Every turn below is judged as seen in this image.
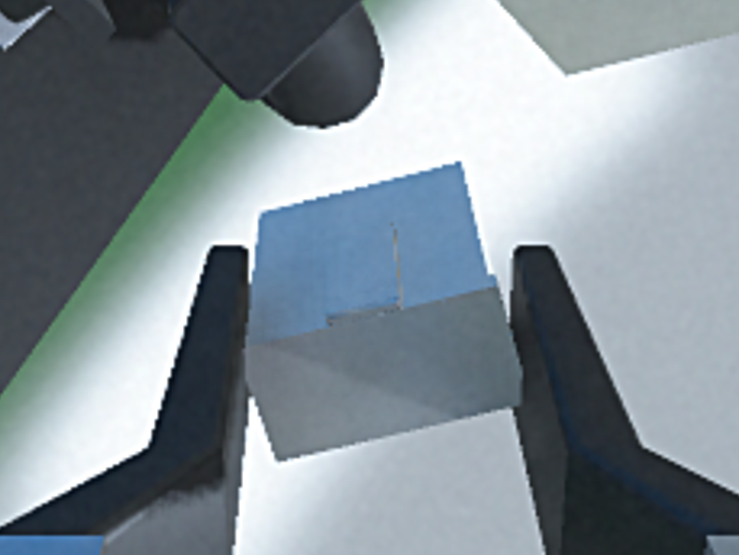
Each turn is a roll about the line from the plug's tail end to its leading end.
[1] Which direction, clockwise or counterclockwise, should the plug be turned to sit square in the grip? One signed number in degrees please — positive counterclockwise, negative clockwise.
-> -16

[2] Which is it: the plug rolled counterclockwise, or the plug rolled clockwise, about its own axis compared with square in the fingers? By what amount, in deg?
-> 16° counterclockwise
